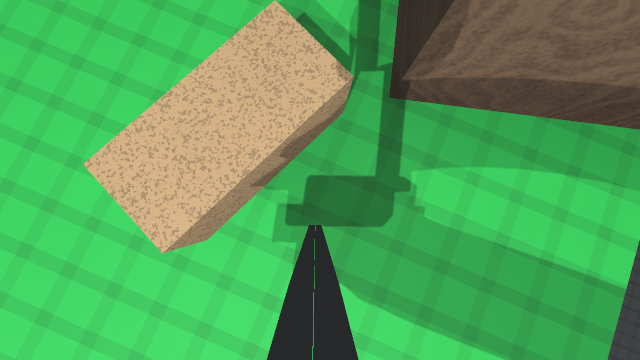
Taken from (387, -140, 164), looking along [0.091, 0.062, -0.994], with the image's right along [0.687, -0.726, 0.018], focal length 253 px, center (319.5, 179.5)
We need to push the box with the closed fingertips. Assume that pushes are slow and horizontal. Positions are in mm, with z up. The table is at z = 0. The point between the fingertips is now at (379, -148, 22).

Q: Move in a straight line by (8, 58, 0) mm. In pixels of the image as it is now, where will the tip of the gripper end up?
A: (250, 147)

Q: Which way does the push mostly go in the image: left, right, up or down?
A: up

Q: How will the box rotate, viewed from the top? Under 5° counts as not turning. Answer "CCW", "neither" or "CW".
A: neither
